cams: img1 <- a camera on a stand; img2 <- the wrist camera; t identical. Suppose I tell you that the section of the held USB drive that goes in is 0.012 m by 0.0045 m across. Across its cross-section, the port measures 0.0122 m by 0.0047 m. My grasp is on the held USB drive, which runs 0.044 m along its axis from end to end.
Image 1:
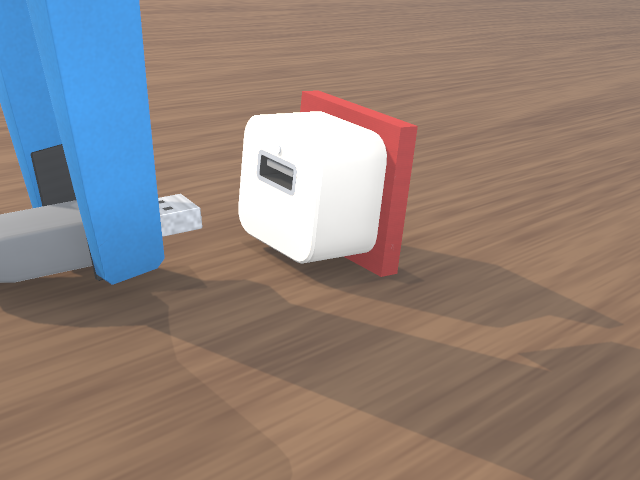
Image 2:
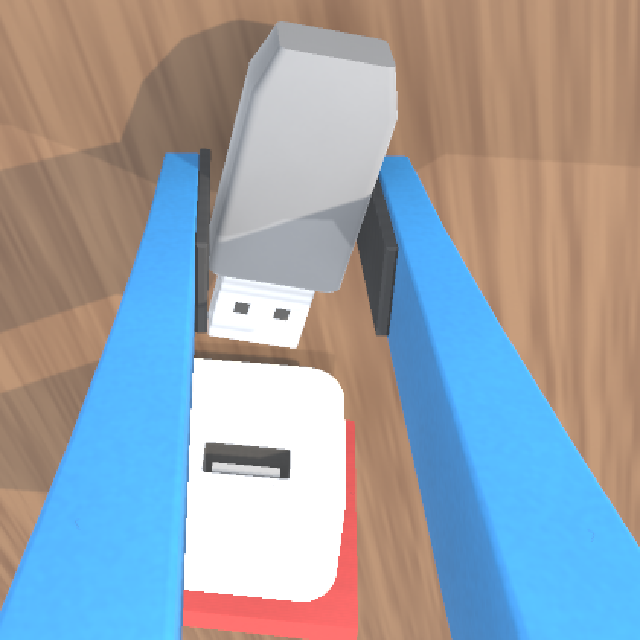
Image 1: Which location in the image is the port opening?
(276,172)
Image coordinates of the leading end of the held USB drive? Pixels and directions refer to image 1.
(192,210)
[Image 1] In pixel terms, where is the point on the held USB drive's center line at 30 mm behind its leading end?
(44,240)
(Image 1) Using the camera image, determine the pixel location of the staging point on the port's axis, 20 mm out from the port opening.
(195,180)
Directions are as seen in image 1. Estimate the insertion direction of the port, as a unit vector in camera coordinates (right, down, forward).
[0.79, -0.13, 0.60]
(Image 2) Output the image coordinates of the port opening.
(246,460)
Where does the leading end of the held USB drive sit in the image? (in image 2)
(251,331)
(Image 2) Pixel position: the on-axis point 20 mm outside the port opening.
(248,372)
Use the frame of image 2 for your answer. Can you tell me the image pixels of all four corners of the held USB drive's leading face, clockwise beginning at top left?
(207,313), (294,326), (296,350), (207,336)
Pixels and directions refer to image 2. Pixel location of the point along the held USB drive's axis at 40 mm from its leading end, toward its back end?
(326,73)
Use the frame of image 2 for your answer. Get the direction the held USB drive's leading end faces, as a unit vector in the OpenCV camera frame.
[-0.19, 0.85, 0.49]
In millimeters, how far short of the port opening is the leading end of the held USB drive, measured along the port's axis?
20 mm
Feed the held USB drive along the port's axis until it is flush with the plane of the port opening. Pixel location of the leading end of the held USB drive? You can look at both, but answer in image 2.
(249,421)
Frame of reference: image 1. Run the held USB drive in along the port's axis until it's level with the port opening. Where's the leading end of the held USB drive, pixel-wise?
(273,200)
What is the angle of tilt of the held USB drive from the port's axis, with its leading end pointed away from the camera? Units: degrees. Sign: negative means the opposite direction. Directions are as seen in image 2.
-8.3
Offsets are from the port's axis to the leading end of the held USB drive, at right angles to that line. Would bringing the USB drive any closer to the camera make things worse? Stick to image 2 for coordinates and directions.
No
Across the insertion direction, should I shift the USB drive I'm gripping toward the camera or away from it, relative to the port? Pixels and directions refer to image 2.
I should shift it toward the camera.
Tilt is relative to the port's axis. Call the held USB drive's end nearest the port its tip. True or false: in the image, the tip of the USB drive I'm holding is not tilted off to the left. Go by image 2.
False
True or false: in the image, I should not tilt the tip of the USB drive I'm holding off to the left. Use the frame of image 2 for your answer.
True
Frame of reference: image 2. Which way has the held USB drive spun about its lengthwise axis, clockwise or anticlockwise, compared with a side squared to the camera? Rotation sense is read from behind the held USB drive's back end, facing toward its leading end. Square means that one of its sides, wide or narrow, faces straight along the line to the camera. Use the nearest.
Anticlockwise
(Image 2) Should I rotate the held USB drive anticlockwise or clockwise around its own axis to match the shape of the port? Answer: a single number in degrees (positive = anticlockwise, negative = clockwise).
-5.0
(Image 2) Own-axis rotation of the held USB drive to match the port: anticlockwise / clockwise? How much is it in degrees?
Clockwise, 5.0°
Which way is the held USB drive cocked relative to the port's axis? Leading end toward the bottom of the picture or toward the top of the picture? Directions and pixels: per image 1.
Up
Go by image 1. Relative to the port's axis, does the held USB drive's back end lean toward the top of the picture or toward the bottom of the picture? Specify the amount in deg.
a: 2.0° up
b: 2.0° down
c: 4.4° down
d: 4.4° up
c
